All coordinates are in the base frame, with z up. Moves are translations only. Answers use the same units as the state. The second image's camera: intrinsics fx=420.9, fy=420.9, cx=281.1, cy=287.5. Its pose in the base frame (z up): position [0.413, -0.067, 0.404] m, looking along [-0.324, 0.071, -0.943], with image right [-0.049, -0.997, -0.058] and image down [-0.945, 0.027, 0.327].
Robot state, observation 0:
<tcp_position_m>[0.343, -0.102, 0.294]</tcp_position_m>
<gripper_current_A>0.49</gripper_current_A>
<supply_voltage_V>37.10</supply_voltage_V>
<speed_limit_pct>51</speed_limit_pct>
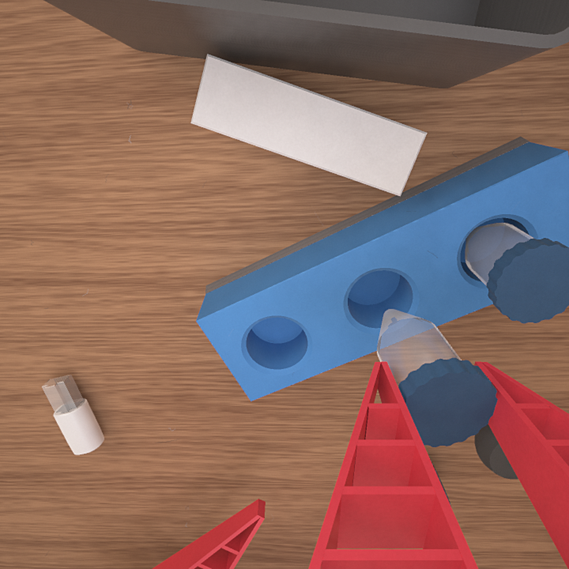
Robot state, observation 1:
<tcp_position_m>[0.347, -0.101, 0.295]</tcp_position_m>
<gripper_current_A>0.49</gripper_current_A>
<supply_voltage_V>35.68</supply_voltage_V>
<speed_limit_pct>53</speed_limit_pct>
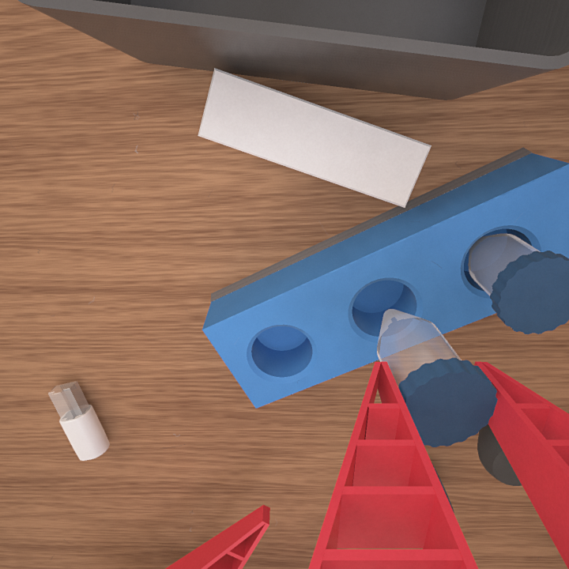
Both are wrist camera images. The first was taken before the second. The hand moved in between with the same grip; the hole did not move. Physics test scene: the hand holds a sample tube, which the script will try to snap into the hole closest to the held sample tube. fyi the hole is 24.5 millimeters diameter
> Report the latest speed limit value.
53%
